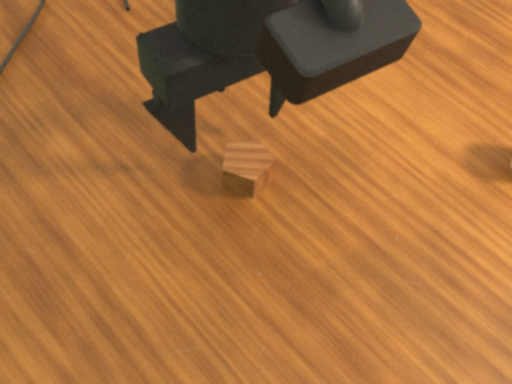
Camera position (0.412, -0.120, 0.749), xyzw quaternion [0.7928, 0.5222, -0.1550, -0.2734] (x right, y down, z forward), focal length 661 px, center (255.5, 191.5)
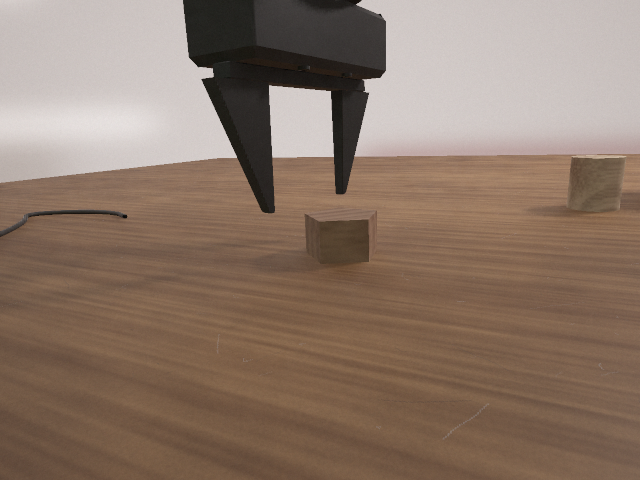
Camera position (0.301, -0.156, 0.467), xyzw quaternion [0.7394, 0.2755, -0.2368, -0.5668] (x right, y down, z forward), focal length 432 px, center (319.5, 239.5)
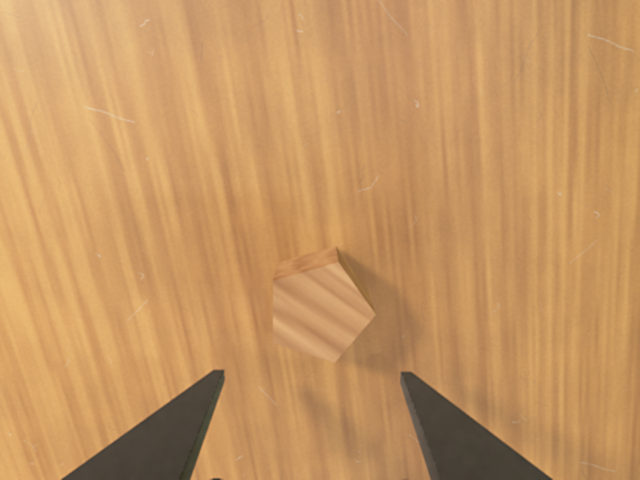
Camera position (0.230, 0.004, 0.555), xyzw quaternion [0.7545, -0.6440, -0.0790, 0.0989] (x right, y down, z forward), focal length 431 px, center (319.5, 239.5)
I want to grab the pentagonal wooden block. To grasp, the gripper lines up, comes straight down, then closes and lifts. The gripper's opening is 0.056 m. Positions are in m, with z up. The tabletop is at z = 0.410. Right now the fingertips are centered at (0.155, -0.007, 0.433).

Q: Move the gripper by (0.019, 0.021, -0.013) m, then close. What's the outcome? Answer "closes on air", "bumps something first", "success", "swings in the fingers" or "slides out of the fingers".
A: bumps something first
